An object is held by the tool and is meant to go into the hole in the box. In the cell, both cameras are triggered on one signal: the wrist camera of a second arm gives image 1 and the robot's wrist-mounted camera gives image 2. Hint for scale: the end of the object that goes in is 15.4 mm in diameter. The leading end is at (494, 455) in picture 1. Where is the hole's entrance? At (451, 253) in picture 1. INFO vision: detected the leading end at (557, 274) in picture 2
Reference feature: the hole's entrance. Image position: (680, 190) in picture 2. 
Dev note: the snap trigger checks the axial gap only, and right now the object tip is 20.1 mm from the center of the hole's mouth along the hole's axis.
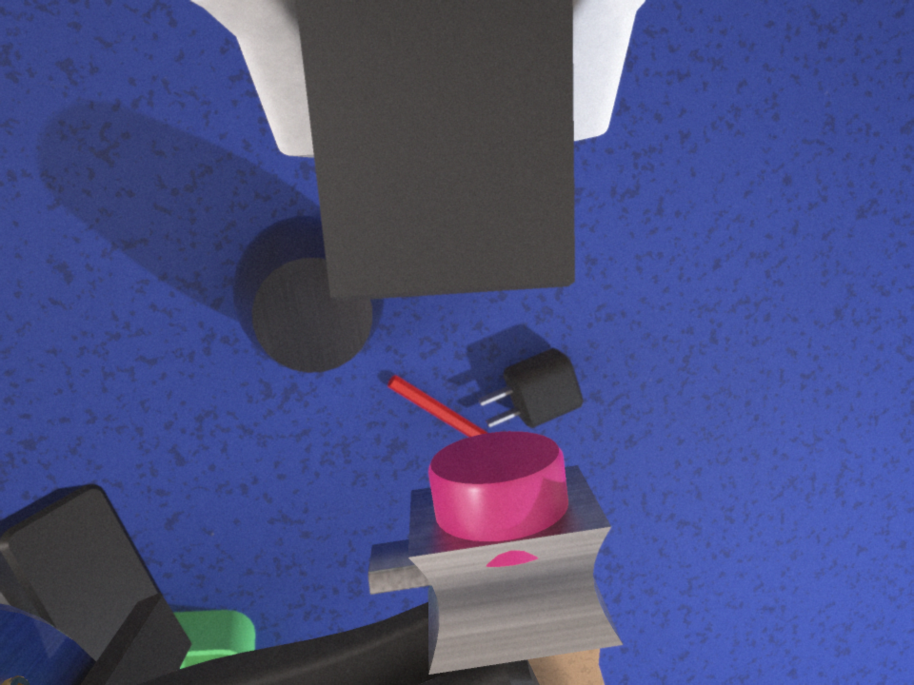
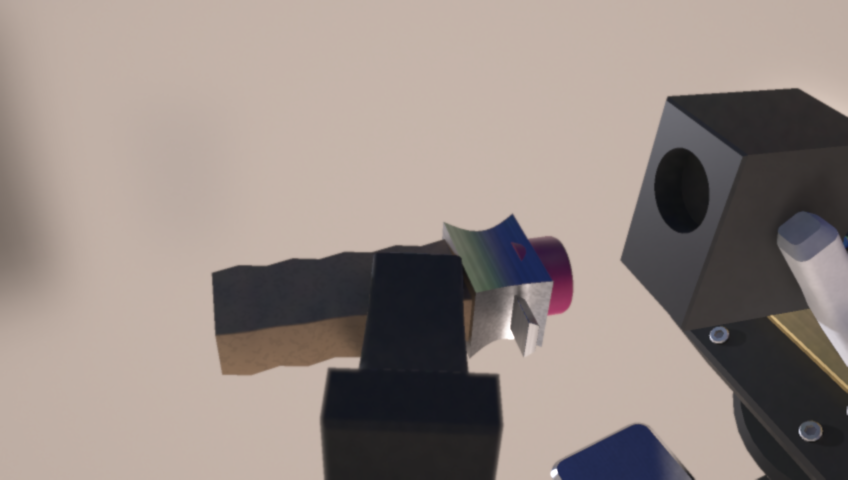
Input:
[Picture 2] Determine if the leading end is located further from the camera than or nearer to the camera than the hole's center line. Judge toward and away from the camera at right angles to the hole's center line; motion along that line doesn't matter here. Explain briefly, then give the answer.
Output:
Picture 2: leading end at (557, 274), hole at (680, 190)
Picture 1: leading end at (494, 455), hole at (451, 253)
Let g be the gap along the axis, d the offset away from picture 2's camera, and s the offset downward in picture 2
s ≈ 12.8 mm
In picture 2 it looks 24.1 mm out along the axis: 0.8 g + 0.6 d - 0.03 s = 24.1
In picture 1 it looks 3.4 mm across the axis (right is positive): 0.79 d - 0.61 s = 3.4
Solving: g = 20.0 mm, d = 14.2 mm
=> Further
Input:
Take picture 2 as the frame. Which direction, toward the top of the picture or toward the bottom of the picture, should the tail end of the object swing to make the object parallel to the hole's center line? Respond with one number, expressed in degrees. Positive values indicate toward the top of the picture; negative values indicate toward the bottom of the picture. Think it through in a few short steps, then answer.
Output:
Leading end at (557, 274)
50 mm back along its center line: (300, 310)
If it were straight, that would be at (303, 310)
The difference has a component of 1.2 px toward the bottom of the picture
At about 5.63 px/mm, that's 1.2 / 5.63 = 0.2 mm
Its tail end leans asin(0.2 / 50) = 0° that way
=> 0
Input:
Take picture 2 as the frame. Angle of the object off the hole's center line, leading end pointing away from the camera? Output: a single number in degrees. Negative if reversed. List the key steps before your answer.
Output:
If it were straight, the object would be seen about 62° from end-on
It's seen about 68° from end-on
Its tail end leans 68 - 62 = 6° further from the camera, so its leading end points nearer to the camera
=> -6
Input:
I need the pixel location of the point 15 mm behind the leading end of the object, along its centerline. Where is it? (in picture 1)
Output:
(510, 572)
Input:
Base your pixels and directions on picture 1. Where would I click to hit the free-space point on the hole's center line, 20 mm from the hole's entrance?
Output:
(460, 395)
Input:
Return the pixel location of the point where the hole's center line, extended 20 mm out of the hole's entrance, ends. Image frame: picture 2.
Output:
(586, 201)
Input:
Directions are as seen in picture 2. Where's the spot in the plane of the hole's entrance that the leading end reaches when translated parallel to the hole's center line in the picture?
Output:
(645, 261)
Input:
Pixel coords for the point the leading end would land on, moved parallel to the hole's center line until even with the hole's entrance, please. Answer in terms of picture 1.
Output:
(485, 280)
